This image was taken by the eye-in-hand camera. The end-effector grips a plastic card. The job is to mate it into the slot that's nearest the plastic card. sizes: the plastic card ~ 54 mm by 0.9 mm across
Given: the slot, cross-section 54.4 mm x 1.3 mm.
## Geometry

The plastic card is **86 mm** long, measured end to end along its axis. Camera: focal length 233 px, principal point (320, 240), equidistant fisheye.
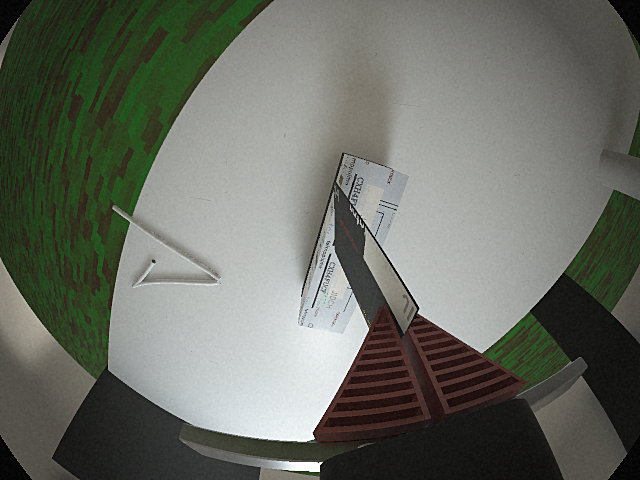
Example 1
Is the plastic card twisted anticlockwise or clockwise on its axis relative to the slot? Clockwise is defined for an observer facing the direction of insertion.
Anticlockwise

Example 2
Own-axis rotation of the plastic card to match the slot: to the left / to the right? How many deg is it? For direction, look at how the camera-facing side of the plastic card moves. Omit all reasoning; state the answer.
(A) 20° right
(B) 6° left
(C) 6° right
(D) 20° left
A

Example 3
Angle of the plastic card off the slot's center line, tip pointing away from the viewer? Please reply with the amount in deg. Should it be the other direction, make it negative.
-20

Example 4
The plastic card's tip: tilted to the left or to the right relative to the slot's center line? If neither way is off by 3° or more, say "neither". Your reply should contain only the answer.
Left

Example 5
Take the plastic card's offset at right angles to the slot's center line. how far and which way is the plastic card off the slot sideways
7 mm left

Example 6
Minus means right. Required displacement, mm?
-7 mm
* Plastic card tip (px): (335, 219)
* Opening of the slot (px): (344, 211)
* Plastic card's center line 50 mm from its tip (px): (366, 279)
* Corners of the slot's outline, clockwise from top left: (355, 175), (356, 175), (334, 244), (332, 244)
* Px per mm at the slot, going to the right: 1.4
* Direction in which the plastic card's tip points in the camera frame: [-0.25, -0.63, 0.74]
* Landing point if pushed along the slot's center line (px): (333, 211)
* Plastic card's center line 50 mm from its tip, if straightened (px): (340, 256)
